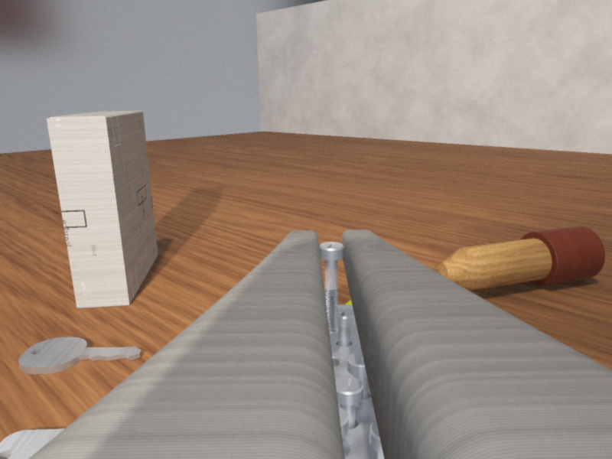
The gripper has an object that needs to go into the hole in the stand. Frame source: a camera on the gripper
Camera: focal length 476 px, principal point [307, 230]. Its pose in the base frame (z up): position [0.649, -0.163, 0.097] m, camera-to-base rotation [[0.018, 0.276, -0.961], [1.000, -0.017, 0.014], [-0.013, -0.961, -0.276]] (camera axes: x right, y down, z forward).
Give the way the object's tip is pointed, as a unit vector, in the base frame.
[0.00, 0.00, -1.00]
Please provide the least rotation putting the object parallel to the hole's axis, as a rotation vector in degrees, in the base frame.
[0, 0, 0]
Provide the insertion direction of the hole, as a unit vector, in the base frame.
[0.00, 0.00, -1.00]
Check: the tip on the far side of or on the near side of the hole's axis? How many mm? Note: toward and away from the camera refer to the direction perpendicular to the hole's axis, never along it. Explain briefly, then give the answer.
Tip at [331, 330], hole at [331, 361]
Gap along the axis ≈ 6.0 mm
Pushed straight in, it lands at [331, 353]
Its miss has a component of 8.1 px to the far side
Scale that way ≈ 2.27 px/mm
Offset = 8.1 / 2.27 = 3.6 mm
Final answer: far side, 3.6 mm
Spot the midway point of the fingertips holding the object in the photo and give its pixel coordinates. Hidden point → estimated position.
[329, 244]
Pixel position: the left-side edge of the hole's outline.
[323, 361]
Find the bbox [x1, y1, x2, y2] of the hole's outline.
[323, 357, 340, 365]
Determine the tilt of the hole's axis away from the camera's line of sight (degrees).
59°
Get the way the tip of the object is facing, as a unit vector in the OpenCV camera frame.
[0.01, 0.96, 0.28]
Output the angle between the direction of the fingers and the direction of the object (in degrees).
90°
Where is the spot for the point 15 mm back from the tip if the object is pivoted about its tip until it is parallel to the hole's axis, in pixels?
[331, 270]
